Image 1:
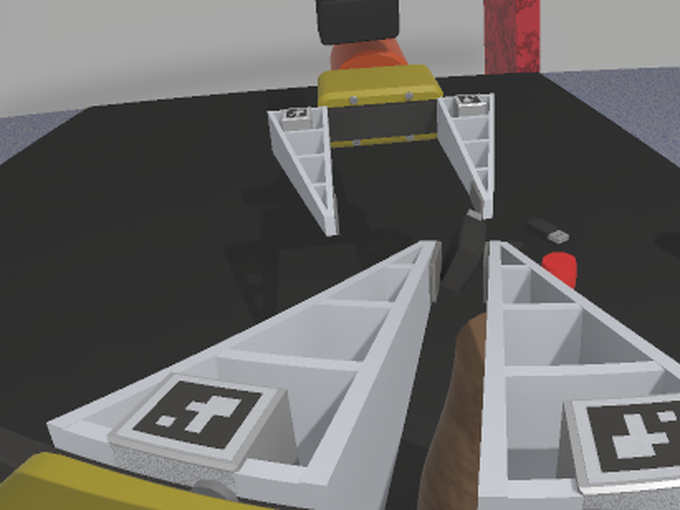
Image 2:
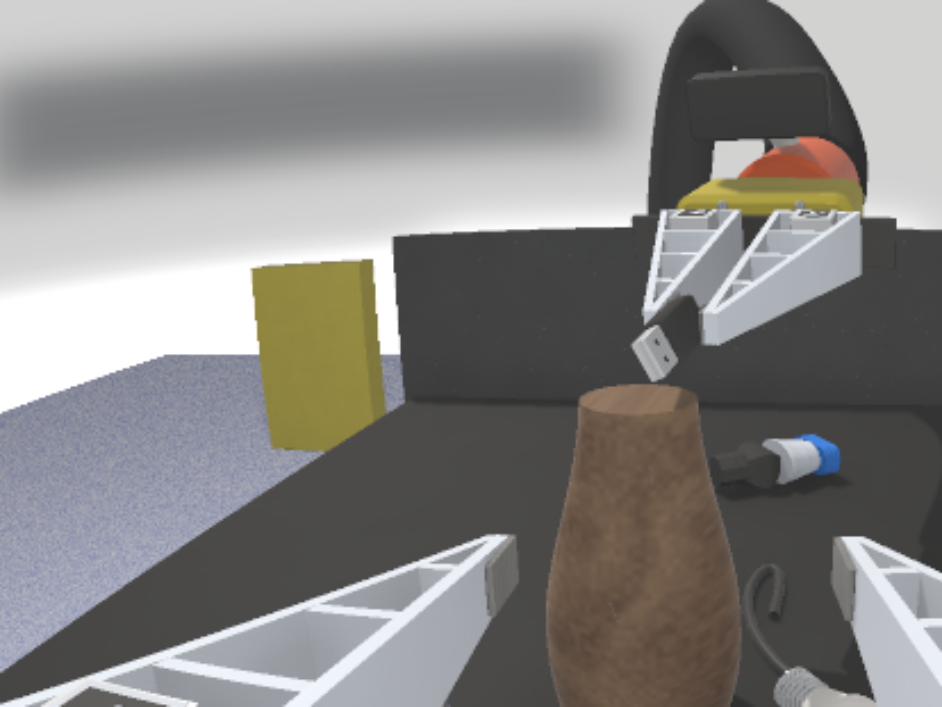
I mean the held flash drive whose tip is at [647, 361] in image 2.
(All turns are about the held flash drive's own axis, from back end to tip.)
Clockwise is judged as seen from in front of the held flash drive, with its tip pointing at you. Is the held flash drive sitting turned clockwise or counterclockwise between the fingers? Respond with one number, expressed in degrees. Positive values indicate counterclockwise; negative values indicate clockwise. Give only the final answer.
25.9

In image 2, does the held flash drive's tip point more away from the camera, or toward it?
toward

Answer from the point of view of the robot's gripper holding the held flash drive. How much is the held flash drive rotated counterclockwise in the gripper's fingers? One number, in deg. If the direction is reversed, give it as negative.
-25.9
